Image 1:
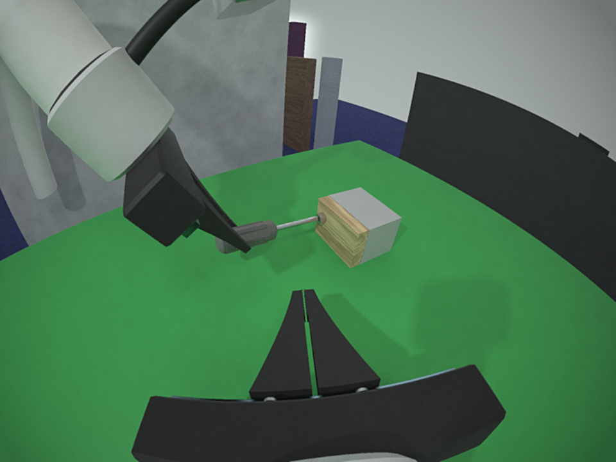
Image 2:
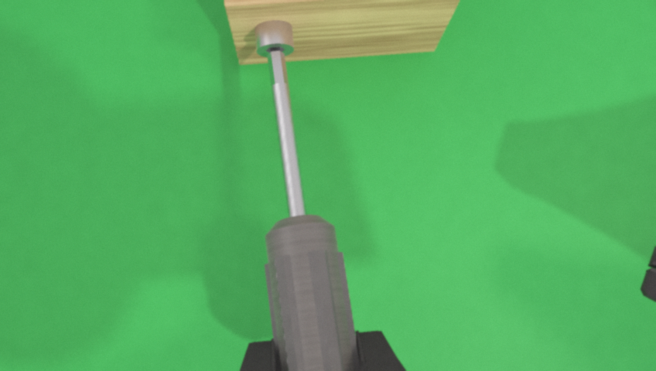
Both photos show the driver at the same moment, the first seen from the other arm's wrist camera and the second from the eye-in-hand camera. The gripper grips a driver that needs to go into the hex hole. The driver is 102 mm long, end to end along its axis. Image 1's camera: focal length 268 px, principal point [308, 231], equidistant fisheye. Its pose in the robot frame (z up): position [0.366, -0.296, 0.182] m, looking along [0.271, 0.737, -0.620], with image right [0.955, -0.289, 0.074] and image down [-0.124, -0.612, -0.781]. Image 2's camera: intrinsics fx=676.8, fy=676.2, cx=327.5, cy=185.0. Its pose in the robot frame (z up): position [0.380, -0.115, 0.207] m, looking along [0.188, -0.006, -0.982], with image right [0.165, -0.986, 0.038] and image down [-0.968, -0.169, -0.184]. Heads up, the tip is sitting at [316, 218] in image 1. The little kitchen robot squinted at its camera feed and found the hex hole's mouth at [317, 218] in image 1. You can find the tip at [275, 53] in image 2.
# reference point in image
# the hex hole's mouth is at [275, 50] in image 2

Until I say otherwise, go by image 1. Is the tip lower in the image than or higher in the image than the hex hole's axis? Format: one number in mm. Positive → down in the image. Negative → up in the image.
-0.9
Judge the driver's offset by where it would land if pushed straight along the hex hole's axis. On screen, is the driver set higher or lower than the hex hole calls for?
higher
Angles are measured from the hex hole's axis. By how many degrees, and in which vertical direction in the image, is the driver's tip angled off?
2° down
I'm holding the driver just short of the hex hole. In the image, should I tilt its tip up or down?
Up
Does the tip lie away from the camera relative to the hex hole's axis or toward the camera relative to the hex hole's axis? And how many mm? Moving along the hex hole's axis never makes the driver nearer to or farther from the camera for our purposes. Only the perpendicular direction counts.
toward, 0.8 mm
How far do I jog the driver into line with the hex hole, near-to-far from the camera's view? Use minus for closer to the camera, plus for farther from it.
+0.8 mm
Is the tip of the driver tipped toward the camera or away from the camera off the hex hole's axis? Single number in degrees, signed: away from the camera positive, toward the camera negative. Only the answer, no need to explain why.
6
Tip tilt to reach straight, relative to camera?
6° toward the camera.
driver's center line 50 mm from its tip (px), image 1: [272, 229]
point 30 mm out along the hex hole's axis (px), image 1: [291, 227]
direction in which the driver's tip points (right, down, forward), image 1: [0.81, -0.22, 0.54]
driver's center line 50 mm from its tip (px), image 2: [299, 228]
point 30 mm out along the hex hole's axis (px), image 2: [283, 155]
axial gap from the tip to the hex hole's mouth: 1.4 mm
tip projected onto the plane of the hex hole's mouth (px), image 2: [275, 49]
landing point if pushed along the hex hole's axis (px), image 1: [318, 218]
